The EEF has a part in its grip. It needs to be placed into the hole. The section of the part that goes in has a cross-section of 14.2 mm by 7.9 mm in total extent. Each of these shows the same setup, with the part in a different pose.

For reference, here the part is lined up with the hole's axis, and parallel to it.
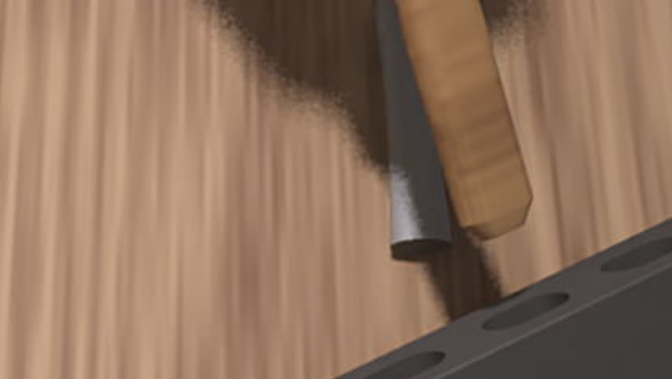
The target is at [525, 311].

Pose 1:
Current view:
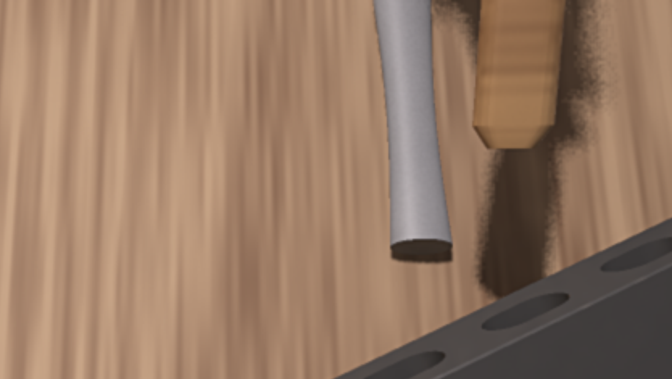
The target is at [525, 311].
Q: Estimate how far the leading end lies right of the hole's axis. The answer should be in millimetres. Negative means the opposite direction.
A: 5.3
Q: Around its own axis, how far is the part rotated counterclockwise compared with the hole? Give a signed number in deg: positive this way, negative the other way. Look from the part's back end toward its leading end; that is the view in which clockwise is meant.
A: -31
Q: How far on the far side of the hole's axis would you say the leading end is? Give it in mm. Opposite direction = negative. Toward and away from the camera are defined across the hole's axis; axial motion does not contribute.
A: 8.5
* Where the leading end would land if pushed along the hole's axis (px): [550, 290]

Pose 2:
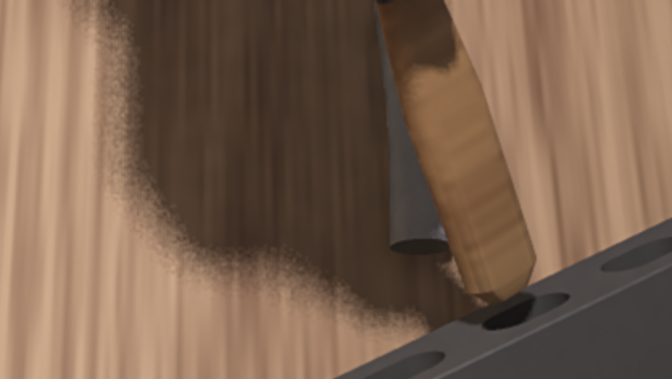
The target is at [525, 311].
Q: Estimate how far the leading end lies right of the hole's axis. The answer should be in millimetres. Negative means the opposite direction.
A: -2.1
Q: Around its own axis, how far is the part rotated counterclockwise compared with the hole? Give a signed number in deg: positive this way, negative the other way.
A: -1
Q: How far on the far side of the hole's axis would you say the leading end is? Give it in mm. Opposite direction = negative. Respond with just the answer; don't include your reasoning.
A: 0.4
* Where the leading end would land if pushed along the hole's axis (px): [513, 314]

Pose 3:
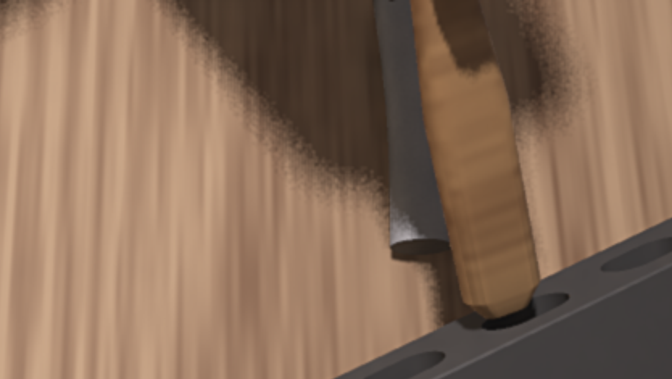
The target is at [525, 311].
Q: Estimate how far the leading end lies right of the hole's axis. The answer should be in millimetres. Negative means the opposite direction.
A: -3.2
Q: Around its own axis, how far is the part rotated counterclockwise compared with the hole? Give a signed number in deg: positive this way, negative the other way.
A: -13
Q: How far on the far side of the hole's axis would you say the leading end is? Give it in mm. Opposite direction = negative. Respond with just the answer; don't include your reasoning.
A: -1.9
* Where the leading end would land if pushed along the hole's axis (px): [508, 319]

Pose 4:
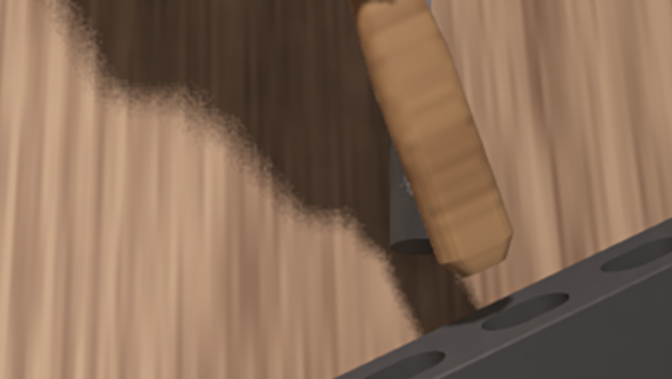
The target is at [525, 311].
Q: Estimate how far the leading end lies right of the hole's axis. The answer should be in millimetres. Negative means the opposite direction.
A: -4.8
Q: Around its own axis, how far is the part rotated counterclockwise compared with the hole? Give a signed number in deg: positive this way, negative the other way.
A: -10
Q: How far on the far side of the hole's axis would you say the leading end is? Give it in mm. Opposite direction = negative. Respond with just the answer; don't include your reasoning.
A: -2.5
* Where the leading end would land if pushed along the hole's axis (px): [499, 323]

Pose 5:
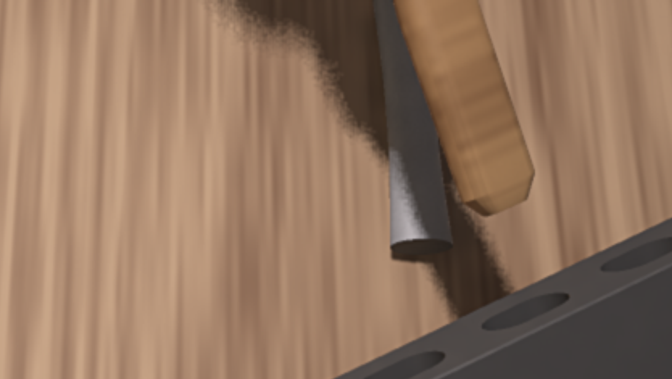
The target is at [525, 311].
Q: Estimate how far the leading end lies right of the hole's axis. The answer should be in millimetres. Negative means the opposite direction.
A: 1.6
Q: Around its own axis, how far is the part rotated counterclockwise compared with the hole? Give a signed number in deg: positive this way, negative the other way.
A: 0
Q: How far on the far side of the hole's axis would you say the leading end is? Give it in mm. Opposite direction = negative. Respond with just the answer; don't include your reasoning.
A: 1.2
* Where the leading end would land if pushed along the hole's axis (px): [533, 306]

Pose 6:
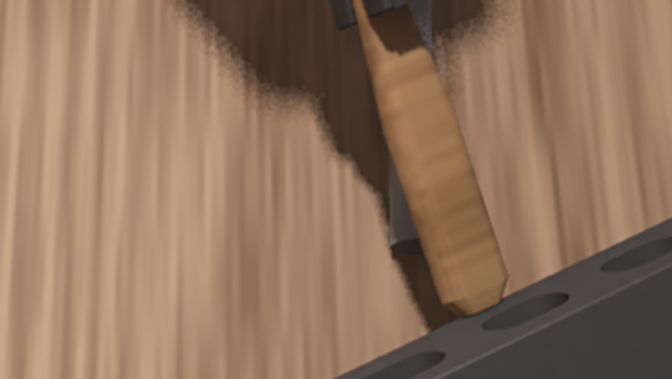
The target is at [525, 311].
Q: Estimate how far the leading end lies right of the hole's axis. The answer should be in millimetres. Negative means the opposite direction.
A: -7.5
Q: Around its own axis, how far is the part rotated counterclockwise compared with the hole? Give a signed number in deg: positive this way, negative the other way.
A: 0
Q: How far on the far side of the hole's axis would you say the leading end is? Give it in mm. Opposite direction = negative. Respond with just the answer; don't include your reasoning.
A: 9.3
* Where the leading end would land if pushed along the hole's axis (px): [481, 309]

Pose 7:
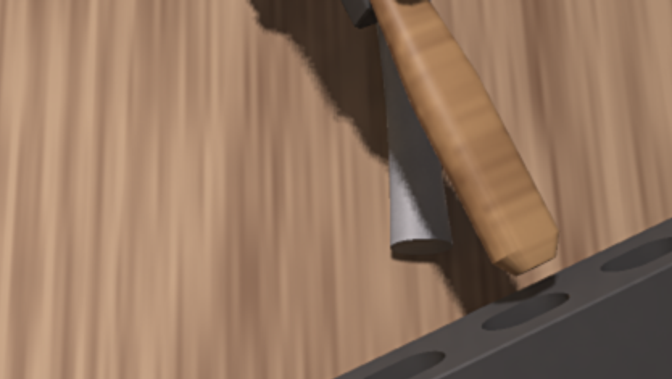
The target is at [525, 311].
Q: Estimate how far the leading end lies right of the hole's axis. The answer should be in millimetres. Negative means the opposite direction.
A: 3.9
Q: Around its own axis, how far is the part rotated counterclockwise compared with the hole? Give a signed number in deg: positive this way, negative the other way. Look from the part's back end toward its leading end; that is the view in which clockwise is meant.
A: 8
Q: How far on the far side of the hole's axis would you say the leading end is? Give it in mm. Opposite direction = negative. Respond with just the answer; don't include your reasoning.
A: 5.4
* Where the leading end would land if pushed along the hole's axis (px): [544, 296]
